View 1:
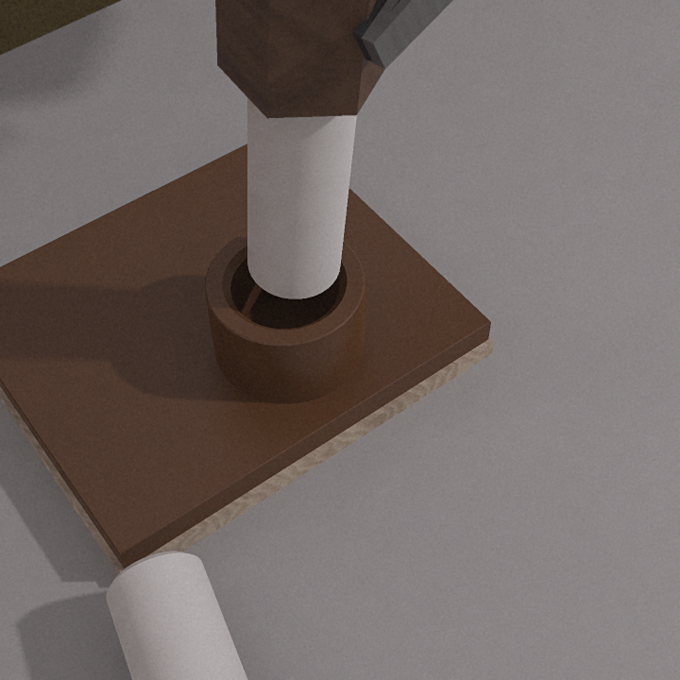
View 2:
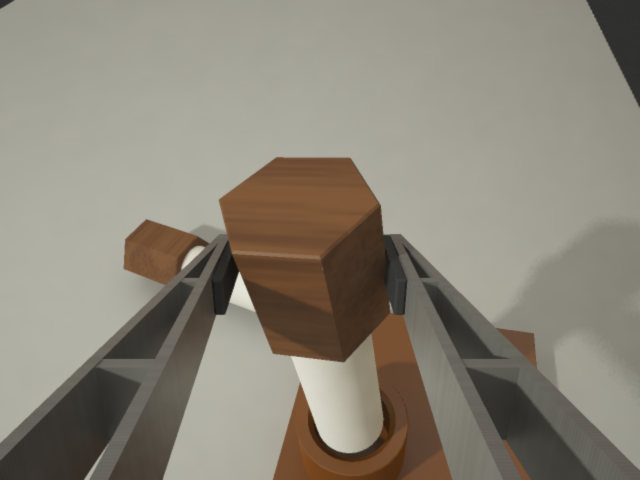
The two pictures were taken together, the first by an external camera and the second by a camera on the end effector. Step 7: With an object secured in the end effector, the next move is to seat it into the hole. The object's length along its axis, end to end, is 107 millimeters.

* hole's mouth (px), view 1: [284, 280]
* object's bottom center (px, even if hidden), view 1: [293, 265]
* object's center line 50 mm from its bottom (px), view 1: [301, 129]
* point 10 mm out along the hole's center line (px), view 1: [282, 255]
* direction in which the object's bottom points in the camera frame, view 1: [-0.07, 0.56, 0.82]
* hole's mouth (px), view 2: [351, 417]
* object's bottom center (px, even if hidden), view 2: [350, 421]
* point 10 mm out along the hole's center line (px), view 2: [350, 404]
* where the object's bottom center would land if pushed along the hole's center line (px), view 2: [350, 425]
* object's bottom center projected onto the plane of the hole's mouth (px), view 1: [294, 274]
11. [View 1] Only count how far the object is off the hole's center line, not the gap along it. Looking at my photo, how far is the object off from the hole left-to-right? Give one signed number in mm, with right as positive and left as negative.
+2.7 mm
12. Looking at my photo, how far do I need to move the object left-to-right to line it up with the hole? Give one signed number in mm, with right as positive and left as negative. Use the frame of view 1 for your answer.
-2.7 mm
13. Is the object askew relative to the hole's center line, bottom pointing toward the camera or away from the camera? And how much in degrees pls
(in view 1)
away, 3°
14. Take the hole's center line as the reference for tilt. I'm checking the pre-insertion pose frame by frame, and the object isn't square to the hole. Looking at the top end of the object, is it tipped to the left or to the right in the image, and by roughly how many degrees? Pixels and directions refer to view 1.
To the right, about 4°
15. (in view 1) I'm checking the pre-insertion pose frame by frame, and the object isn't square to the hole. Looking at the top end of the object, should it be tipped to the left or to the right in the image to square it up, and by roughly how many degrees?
To the left, about 4°
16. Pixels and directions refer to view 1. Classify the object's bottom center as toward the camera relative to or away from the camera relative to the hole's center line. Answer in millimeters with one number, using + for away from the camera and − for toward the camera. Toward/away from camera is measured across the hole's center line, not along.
+2.0
